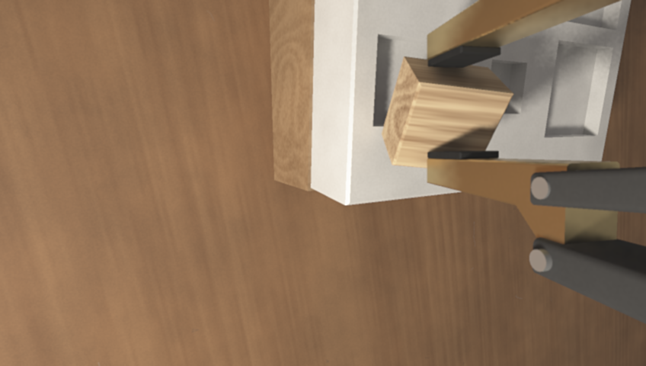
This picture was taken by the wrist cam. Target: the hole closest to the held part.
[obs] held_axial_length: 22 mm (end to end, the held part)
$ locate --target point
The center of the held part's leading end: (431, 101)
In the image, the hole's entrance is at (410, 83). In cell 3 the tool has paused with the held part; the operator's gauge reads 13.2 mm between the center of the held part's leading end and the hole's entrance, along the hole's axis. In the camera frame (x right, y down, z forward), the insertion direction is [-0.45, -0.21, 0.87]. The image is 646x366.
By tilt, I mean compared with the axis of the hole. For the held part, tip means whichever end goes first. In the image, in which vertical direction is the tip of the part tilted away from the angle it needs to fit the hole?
Up
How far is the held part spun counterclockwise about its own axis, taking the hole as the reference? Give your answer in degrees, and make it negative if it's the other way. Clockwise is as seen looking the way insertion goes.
0
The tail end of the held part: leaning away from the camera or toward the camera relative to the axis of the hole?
toward
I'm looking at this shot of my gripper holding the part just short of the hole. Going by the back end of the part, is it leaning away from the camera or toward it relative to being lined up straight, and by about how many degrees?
Toward the camera, 23°
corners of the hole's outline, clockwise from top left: (377, 33), (446, 41), (438, 125), (372, 126)
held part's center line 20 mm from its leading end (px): (448, 129)
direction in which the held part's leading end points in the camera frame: [-0.06, -0.63, 0.77]
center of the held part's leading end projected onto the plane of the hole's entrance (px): (408, 100)
